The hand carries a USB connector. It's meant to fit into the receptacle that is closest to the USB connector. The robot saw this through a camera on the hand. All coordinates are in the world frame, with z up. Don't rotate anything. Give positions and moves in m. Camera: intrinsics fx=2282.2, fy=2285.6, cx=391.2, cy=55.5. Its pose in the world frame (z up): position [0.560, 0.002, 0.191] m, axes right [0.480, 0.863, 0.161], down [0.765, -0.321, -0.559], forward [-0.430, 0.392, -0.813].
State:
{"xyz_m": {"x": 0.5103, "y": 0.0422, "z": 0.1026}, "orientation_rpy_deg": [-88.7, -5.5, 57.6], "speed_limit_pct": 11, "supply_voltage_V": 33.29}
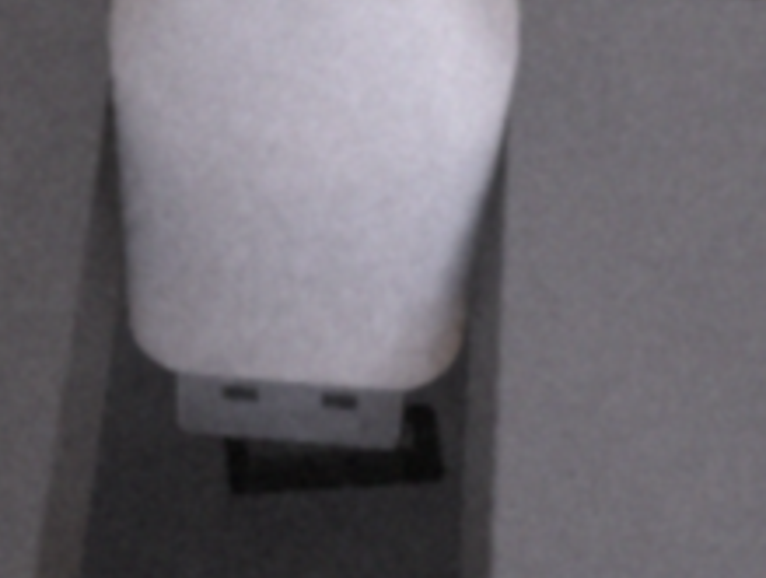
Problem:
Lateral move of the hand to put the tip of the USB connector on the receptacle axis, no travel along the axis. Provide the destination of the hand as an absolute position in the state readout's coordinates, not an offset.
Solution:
{"x": 0.5126, "y": 0.0443, "z": 0.1026}
